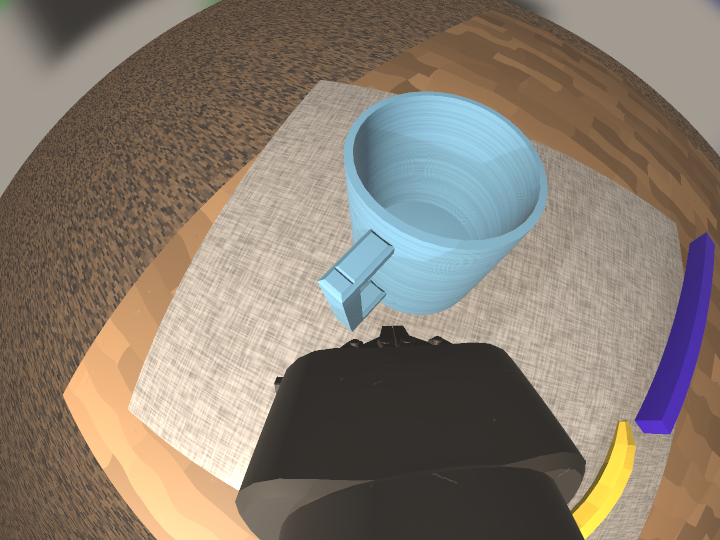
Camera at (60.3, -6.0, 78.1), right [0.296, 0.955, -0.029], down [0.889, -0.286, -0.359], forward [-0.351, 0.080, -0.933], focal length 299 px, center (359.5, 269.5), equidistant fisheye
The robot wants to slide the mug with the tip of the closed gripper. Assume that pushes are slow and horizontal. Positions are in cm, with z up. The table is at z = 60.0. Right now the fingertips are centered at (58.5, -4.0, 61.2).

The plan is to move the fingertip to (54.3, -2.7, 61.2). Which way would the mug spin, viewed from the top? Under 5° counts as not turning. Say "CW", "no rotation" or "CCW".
CW

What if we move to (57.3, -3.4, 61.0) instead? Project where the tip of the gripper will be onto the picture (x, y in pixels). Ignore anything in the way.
(395, 317)

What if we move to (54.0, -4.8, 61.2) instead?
(355, 272)

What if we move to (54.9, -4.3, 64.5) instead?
(367, 263)

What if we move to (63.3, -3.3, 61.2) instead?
(431, 414)
